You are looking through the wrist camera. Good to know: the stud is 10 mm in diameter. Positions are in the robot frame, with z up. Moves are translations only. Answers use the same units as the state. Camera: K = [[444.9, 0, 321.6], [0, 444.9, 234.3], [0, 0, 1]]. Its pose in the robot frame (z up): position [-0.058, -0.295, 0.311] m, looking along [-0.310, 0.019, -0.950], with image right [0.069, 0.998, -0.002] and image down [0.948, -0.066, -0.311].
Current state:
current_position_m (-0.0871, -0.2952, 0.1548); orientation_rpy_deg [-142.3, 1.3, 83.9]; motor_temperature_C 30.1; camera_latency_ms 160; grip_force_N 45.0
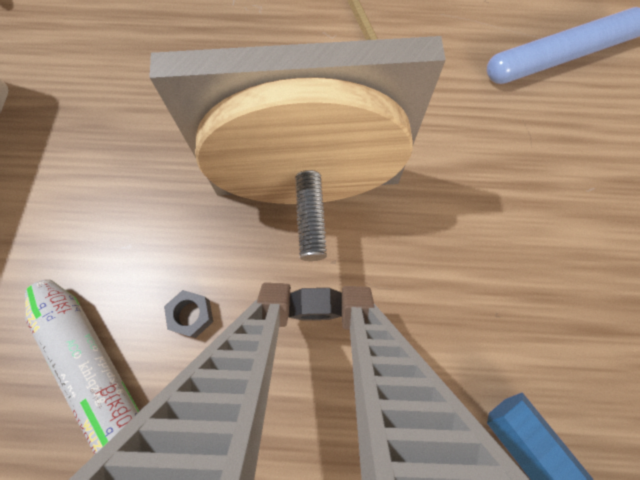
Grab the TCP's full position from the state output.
(-0.0871, -0.2952, 0.1548)
